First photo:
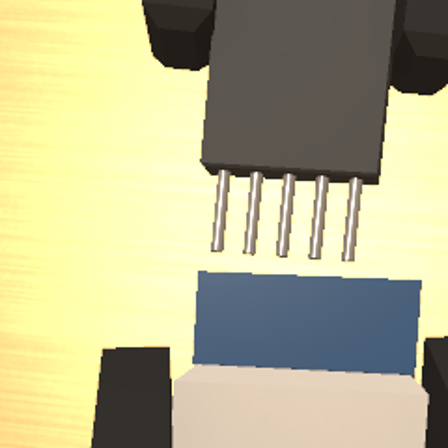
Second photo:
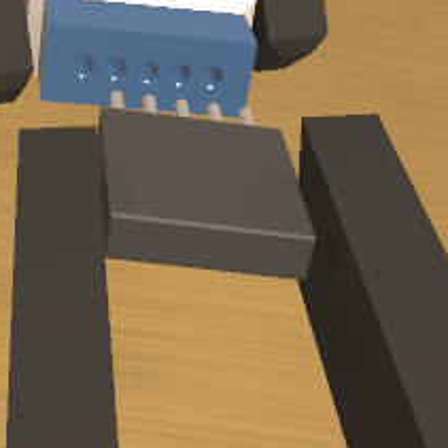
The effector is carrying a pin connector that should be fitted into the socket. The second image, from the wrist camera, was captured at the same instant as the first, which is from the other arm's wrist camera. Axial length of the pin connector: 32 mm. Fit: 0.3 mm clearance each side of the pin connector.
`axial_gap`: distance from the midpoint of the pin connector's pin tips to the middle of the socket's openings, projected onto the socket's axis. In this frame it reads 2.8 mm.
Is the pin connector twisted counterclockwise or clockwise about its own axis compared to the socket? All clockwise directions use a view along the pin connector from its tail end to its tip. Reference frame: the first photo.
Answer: clockwise
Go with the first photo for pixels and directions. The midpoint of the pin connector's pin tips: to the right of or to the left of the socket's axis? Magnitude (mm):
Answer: left, 3.3 mm
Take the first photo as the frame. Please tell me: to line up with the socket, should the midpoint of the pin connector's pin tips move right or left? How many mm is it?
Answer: right, 3.3 mm
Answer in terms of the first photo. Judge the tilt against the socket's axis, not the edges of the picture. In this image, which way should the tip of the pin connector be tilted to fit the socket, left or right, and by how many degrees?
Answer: Right, 2 degrees
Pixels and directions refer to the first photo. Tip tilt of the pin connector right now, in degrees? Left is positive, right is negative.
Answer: +2°
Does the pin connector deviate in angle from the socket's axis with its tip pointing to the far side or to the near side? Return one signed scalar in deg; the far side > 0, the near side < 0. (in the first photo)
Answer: 0
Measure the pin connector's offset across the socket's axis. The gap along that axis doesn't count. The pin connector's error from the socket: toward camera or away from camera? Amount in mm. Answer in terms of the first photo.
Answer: Away from camera, 2.6 mm.
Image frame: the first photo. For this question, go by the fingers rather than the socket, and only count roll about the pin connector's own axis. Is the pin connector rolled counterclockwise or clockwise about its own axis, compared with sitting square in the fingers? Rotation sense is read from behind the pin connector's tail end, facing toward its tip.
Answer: clockwise
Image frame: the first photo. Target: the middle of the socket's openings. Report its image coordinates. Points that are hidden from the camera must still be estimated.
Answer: [311, 281]
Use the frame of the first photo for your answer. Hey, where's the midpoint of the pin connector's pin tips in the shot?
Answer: [281, 256]
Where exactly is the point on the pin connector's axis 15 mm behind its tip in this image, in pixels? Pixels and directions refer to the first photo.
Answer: [296, 110]
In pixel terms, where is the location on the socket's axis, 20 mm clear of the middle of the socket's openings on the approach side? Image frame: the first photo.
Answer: [324, 83]
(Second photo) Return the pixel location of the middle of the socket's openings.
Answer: [148, 72]
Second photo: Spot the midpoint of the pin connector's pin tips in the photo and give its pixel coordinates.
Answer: [181, 105]
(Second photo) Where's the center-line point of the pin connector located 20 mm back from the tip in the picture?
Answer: [197, 187]
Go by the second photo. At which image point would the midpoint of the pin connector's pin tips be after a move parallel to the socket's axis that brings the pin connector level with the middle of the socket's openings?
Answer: [177, 94]
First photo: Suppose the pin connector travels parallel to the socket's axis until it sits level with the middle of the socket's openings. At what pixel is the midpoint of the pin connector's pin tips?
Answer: [280, 283]
